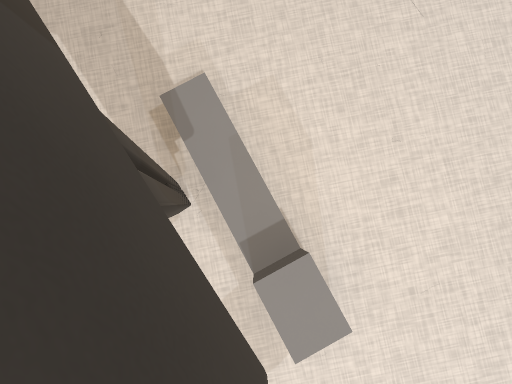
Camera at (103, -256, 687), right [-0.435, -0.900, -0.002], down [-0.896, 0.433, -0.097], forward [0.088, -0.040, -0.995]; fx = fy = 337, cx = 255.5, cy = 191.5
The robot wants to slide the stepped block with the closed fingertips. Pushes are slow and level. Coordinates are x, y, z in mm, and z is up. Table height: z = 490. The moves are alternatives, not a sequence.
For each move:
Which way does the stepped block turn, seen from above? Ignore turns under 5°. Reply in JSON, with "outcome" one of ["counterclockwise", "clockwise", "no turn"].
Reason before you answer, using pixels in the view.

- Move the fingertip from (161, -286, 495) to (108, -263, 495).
Center of mass: (266, 241)
Path: (259, 113) to (264, 211)
The line of the push goes through the center of mass.
The fingertip meets that side 65° from head-on, so it slides along it, and the force ends up right of the center of mass.
That turns it counterclockwise.
Answer: {"outcome": "counterclockwise"}

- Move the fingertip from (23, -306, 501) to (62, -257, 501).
Center of mass: (266, 241)
Path: (406, 318) to (291, 293)
Looking along the push, its line passes 24 mm left of the center of mass.
Pushing on the left turns it clockwise.
Answer: {"outcome": "clockwise"}

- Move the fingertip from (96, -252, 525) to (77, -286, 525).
Center of mass: (266, 241)
Path: (256, 241) to (338, 247)
The line of the push goes through the center of mass.
That leaves almost no lever to turn it.
Answer: {"outcome": "no turn"}

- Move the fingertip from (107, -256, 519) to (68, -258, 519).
Center of mass: (266, 241)
Path: (254, 218) to (291, 287)
The line of the push goes through the center of mass.
That leaves almost no lever to turn it.
Answer: {"outcome": "no turn"}

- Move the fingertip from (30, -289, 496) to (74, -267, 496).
Center of mass: (266, 241)
Path: (368, 319) to (296, 263)
The line of the push goes through the center of mass.
The fingertip meets that side 66° from head-on, so it slides along it, and the force ends up left of the center of mass.
That turns it clockwise.
Answer: {"outcome": "clockwise"}

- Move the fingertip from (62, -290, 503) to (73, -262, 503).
Center of mass: (266, 241)
Path: (346, 266) to (291, 270)
Looking along the push, its line passes 16 mm left of the center of mass.
Pushing on the left turns it clockwise.
Answer: {"outcome": "clockwise"}
